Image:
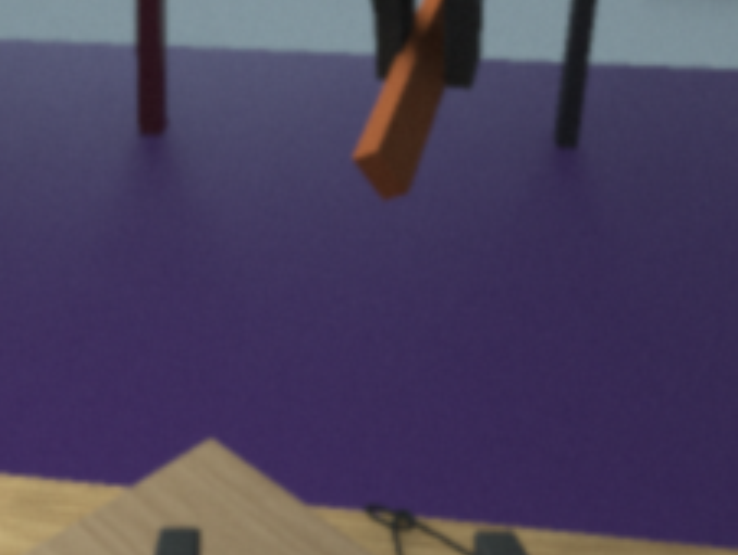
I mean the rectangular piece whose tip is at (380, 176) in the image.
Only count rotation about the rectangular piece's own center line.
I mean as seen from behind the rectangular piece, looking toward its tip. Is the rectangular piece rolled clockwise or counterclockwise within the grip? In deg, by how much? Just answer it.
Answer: clockwise, 32 degrees
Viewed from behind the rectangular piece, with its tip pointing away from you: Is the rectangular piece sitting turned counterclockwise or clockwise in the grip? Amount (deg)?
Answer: clockwise, 32 degrees
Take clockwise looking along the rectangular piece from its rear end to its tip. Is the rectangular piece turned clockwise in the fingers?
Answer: yes
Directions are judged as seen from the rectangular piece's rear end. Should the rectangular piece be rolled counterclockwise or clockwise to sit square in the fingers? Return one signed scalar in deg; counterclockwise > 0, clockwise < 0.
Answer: 32
